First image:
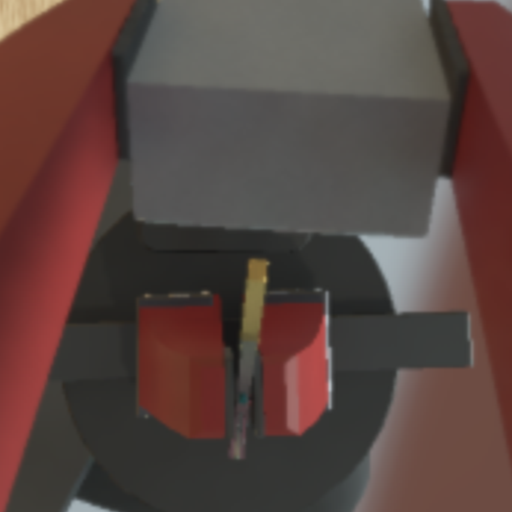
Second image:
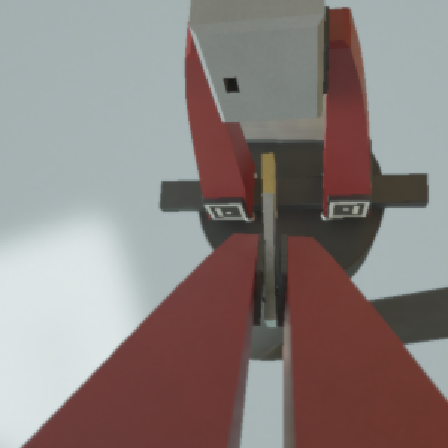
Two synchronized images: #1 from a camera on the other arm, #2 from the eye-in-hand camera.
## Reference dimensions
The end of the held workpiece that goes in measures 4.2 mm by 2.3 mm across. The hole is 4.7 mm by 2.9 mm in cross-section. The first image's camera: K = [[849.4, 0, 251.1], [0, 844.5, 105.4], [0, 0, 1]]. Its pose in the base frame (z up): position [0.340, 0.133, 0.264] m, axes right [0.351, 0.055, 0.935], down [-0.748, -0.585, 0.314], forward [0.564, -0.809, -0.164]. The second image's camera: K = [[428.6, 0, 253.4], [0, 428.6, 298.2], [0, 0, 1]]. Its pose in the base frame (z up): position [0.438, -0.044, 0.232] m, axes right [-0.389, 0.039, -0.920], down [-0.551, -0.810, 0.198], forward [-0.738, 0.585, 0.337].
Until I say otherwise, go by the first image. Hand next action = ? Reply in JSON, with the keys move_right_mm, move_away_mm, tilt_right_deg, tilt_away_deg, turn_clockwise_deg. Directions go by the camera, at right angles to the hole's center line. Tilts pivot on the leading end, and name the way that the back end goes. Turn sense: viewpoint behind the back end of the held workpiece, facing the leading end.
{"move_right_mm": 10.6, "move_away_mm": -6.1, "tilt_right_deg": 3, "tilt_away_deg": -2, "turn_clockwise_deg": 0}
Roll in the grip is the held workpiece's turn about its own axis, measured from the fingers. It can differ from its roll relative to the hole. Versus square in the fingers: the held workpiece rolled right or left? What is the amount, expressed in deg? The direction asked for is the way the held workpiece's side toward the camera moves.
Hard to tell from this view: probably between 15.0 deg left and 13.0 deg right. A closer look or another angle would help.
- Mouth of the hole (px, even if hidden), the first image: (355, 153)
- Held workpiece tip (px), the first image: (257, 270)
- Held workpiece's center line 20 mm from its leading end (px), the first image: (245, 373)
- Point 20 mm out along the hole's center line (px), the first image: (341, 291)
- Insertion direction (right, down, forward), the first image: [0.03, -0.86, -0.50]
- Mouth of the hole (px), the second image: (231, 85)
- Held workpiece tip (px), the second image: (268, 158)
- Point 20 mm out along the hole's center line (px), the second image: (226, 162)
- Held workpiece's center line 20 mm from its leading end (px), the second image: (270, 249)
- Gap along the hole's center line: 23.2 mm
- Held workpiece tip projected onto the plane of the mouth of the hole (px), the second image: (272, 62)
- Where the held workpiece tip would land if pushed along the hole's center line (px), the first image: (263, 117)
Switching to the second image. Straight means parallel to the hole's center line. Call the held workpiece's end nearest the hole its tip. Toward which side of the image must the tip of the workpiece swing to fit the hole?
Right
